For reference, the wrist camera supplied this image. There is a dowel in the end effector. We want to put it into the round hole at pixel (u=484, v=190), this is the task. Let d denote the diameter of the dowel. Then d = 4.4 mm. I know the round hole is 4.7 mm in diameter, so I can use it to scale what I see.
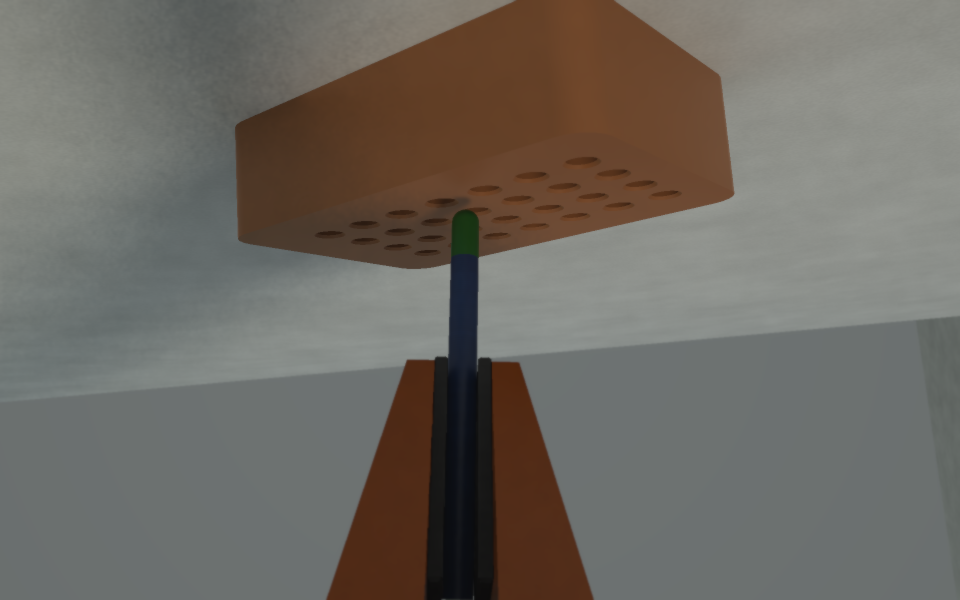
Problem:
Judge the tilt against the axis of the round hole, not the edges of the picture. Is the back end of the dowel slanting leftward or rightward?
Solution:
It slants leftward.

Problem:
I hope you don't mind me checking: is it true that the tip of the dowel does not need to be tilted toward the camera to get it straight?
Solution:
No

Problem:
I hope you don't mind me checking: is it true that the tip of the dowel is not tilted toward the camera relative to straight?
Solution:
Yes

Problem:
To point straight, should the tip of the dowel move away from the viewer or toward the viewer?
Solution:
toward

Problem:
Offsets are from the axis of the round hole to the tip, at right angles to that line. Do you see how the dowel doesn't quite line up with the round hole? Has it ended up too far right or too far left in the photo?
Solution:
It's ended up too far left.

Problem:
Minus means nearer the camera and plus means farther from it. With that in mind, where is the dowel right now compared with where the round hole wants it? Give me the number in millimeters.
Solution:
+2 mm

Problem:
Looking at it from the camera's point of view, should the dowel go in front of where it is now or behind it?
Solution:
front
